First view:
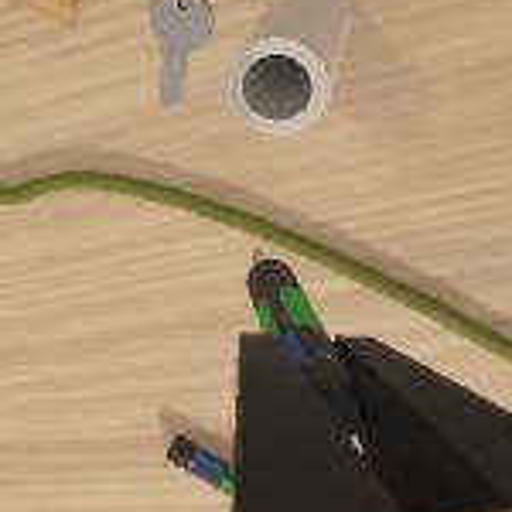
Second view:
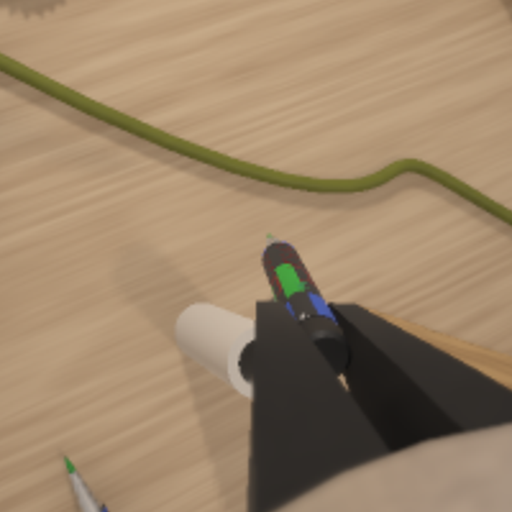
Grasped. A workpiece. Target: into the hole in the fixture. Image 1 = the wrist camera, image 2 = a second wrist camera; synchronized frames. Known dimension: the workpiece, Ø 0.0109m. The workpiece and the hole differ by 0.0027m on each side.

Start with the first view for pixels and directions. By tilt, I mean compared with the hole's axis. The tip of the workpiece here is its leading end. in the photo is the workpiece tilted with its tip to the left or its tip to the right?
left
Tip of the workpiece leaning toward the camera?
No
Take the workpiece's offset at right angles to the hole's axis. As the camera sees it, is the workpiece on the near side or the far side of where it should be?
the far side
